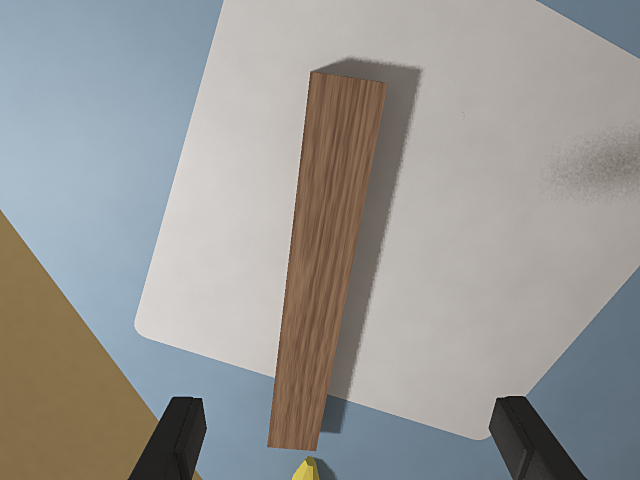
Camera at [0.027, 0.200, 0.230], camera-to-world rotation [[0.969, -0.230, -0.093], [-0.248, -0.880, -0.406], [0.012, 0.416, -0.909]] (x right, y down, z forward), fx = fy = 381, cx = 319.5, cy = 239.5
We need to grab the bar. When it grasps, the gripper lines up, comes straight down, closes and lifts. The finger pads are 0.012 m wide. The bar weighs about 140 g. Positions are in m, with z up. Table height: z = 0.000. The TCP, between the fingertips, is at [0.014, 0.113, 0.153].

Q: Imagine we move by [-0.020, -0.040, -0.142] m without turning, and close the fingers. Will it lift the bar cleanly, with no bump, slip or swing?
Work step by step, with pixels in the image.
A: Open fingertips: [254, 282] and [374, 282]
Their height above the table: 0.011 m
Way in: clear.
The fingers overlap it by 0.010 m from their tips.
Width at the pads: 0.040 m
Once gripped, the pads press on it about 5° from head-on.
Weight: about 140 g
Center of mass: [313, 296], 0.012 m horizontally from the middle of where it's gripped
The pads can hold that.
Answer: Yes

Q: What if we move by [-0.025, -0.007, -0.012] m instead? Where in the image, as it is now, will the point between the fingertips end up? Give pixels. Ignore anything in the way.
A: [274, 412]

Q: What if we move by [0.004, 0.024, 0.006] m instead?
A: [347, 358]

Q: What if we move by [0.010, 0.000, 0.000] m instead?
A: [384, 405]

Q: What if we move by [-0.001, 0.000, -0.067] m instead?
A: [335, 286]

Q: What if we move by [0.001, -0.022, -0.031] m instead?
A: [358, 383]

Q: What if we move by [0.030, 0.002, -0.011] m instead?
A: [444, 357]

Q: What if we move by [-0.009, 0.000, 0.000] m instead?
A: [317, 418]
